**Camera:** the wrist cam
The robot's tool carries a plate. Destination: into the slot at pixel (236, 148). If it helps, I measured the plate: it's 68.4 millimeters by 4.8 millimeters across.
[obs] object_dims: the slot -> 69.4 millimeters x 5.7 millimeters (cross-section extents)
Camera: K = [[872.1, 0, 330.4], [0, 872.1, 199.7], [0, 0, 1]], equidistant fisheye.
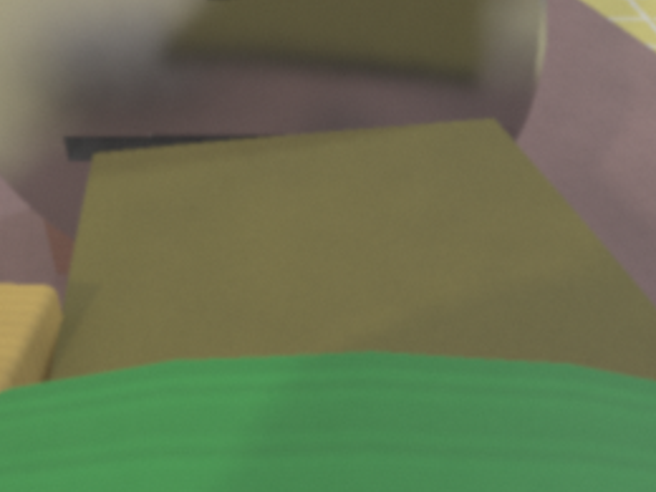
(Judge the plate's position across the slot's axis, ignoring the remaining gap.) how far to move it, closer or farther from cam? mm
farther, 13 mm
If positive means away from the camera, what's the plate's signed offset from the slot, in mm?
-13 mm
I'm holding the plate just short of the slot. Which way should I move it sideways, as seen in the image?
Left.
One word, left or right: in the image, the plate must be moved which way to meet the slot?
left
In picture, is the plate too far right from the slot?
Yes
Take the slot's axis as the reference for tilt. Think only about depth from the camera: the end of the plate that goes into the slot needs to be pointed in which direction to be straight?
Toward the camera
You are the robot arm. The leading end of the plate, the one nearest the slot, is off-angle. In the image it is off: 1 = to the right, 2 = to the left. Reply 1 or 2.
2
